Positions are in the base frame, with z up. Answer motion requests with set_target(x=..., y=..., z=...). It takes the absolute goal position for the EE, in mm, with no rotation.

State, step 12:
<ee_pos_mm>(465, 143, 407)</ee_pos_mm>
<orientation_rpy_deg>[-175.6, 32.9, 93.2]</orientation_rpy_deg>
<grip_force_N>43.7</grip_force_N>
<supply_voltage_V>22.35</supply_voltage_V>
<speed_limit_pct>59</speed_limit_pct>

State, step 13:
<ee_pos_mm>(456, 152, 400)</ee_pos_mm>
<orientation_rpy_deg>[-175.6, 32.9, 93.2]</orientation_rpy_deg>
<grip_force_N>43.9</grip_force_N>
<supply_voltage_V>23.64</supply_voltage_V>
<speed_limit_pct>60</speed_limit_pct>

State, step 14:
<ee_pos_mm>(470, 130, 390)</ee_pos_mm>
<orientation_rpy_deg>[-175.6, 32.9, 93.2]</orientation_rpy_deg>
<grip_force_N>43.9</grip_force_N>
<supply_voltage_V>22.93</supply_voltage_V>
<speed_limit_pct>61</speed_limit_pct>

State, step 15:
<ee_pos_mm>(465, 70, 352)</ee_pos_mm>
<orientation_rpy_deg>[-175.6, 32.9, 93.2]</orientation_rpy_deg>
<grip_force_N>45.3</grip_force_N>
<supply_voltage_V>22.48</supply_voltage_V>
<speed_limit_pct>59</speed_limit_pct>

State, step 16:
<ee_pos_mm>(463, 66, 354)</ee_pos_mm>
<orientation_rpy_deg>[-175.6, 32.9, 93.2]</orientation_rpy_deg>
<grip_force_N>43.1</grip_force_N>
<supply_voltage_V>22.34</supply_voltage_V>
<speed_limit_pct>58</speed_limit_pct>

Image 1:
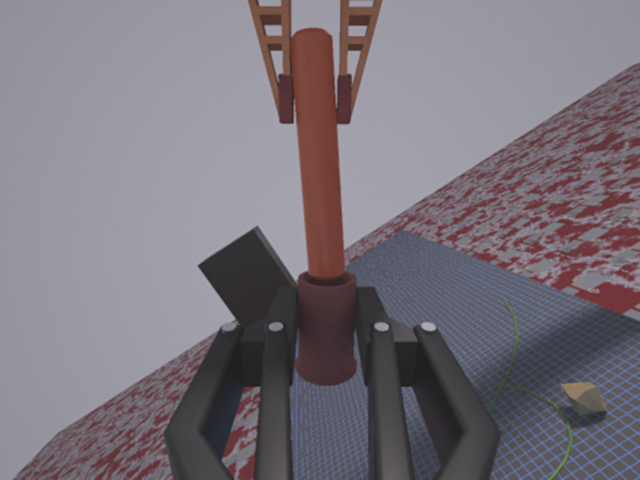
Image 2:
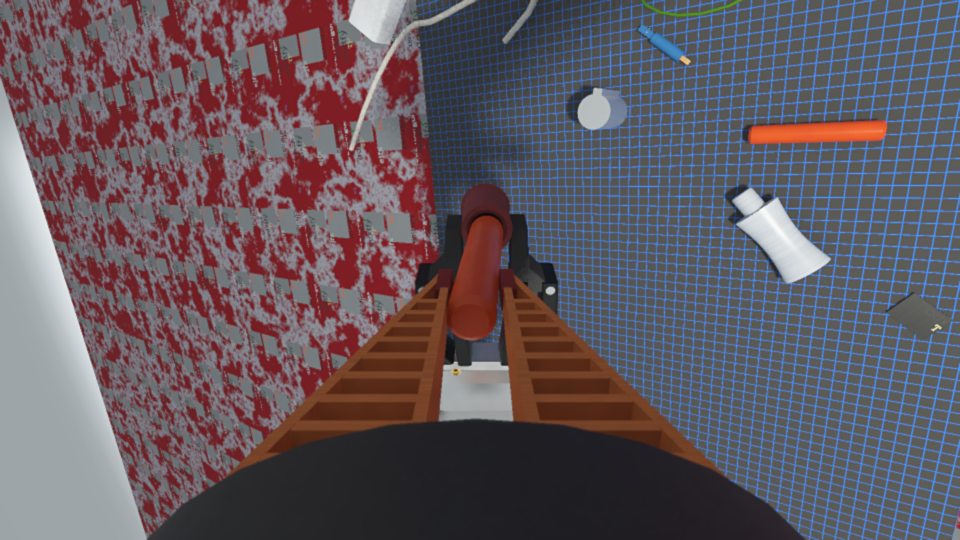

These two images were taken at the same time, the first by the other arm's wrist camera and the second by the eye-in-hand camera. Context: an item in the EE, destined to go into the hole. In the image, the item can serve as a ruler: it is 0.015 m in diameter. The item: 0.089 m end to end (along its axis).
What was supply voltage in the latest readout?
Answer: 22.34 V
